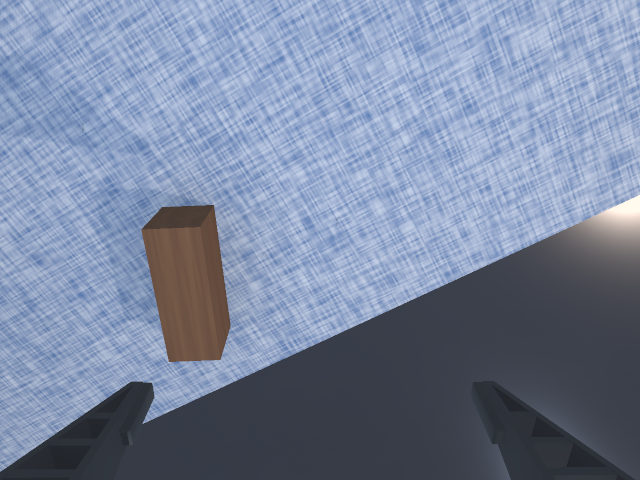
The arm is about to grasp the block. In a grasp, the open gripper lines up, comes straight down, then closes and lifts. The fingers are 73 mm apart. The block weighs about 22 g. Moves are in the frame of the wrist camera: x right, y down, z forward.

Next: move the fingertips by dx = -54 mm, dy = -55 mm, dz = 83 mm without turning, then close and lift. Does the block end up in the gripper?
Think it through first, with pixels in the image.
Open fingertips: [96, 188] and [274, 189]
Their height above the table: 6 mm
Way in: clear.
Between the pads: nothing. They close 7 mm to the side of it.
Answer: No
